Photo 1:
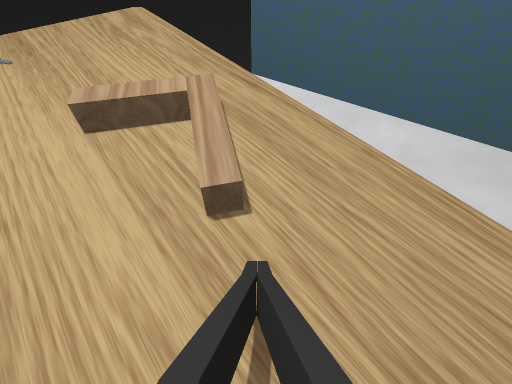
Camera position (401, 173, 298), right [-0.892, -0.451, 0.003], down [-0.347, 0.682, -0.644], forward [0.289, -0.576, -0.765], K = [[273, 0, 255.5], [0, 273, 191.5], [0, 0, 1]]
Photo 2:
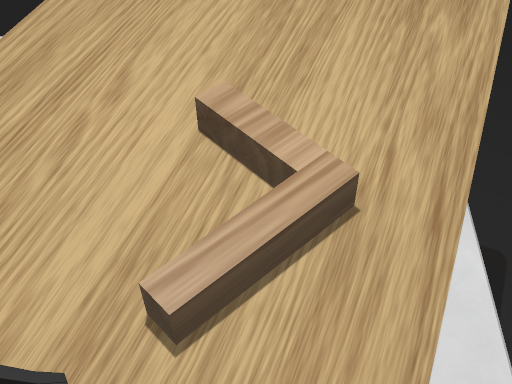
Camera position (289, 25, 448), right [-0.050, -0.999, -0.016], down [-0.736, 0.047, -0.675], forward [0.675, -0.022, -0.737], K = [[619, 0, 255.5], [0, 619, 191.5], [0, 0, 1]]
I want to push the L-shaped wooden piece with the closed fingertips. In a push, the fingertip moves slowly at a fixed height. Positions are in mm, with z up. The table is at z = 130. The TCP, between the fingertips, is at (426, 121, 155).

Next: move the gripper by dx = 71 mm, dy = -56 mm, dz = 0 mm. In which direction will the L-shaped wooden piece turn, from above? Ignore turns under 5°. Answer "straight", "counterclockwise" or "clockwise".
straight

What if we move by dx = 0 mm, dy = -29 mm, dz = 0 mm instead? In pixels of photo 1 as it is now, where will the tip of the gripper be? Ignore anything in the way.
(278, 238)

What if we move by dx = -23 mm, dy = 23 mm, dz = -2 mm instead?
(278, 346)

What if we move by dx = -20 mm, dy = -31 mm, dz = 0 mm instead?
(311, 249)
